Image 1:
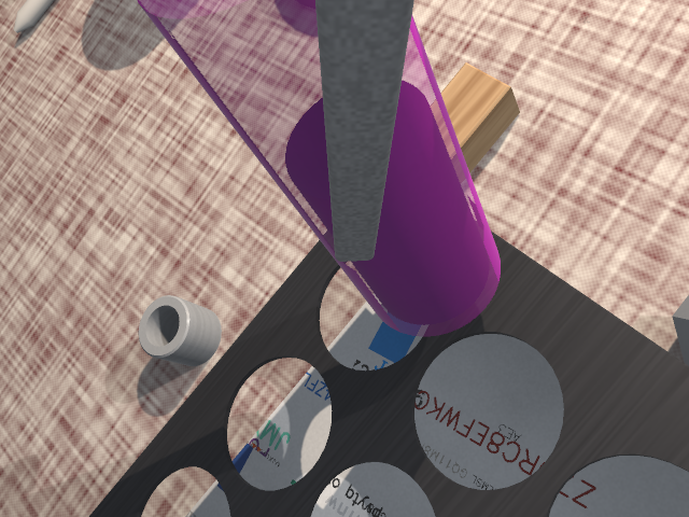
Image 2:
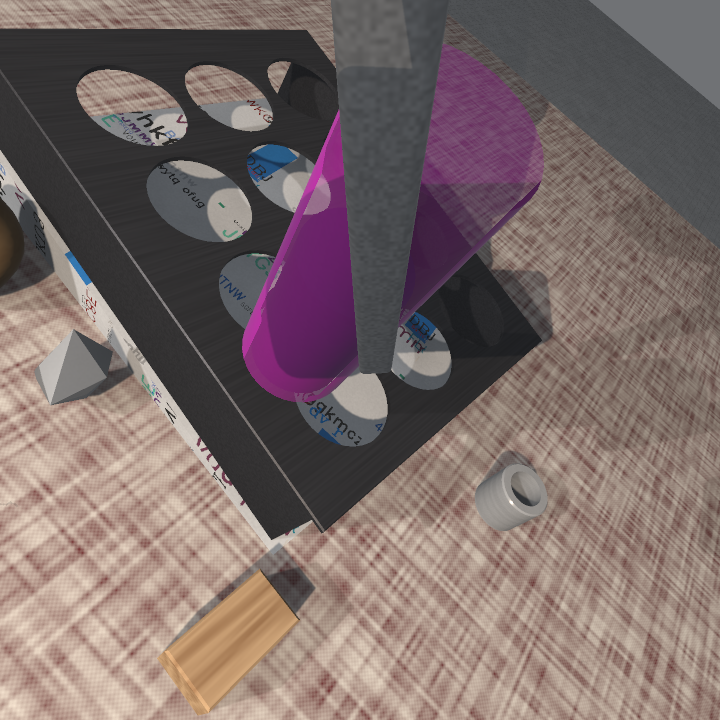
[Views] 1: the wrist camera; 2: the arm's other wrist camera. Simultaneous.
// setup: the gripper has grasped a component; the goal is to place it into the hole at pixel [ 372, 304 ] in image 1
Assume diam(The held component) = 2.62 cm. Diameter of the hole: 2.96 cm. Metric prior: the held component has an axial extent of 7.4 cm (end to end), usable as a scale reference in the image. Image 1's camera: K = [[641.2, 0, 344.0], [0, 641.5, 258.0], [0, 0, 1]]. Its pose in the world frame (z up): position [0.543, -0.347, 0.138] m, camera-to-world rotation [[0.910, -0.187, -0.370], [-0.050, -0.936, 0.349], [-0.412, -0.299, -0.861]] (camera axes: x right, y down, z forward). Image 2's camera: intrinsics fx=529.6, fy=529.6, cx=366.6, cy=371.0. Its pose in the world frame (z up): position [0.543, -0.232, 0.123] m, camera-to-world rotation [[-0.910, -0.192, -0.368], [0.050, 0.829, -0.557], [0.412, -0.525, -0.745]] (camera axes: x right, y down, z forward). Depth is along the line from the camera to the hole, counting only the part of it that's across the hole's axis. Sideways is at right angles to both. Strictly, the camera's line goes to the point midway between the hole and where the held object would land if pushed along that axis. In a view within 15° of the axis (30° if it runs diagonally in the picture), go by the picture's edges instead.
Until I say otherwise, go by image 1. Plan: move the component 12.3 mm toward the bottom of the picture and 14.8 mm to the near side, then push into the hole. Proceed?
Not yet. That move goes the wrong way. Swing the component's back end 10° toward the bottom of the picture, pivoting on its leading end. Move the component 12.3 mm toward the bottom of the picture and 14.8 mm to the far side. Then guide it straight in.
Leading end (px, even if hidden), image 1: (433, 276)
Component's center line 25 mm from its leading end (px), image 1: (392, 202)
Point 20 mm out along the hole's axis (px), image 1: (326, 272)
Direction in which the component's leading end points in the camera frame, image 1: [0.37, 0.50, 0.78]
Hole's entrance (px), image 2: (344, 394)
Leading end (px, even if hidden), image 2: (296, 351)
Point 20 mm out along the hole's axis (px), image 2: (382, 362)
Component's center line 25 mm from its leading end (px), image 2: (328, 305)
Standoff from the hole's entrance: 11.7 mm
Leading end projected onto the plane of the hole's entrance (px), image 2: (278, 371)
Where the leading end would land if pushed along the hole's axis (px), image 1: (454, 296)
